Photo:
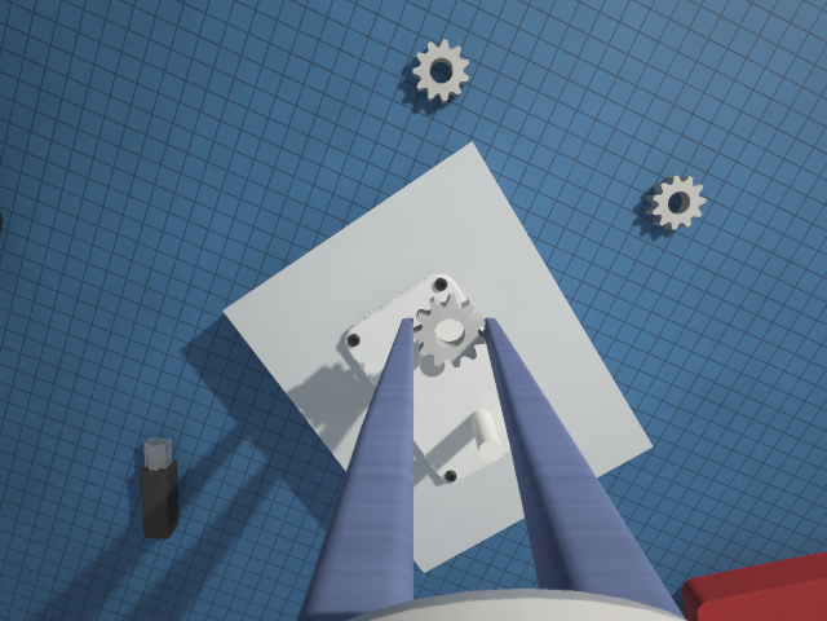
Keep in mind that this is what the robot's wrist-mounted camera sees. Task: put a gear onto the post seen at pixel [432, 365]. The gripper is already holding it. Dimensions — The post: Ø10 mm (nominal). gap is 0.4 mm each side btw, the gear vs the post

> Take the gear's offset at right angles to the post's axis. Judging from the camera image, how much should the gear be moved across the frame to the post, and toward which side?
8.7 mm toward the left
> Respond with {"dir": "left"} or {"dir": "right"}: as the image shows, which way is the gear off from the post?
{"dir": "right"}
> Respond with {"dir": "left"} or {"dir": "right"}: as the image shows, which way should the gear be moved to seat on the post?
{"dir": "left"}
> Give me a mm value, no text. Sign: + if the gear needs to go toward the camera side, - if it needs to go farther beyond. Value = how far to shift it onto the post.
-17.0
